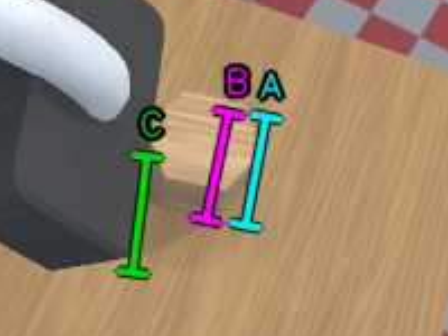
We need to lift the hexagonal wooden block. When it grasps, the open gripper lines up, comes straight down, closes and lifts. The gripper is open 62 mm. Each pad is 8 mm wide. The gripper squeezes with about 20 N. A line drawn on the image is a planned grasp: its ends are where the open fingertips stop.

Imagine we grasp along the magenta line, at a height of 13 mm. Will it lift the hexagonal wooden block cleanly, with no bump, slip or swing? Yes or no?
Yes
